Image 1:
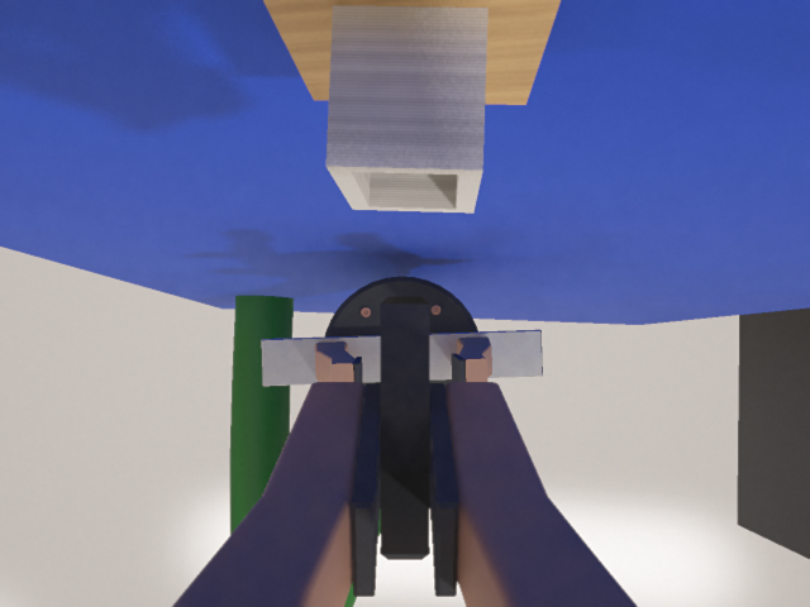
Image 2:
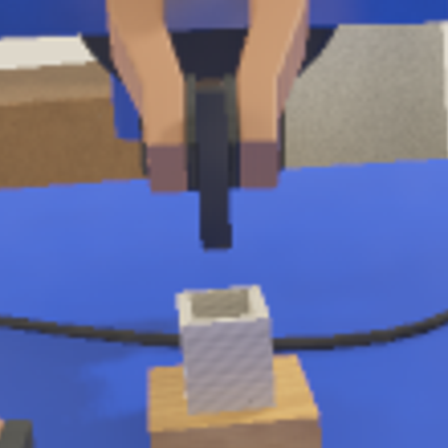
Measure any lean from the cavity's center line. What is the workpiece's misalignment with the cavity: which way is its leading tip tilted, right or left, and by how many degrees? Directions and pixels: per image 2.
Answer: Left, 2 degrees

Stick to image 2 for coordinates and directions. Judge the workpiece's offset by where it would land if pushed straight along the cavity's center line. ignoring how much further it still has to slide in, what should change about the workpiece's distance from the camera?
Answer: make it farther
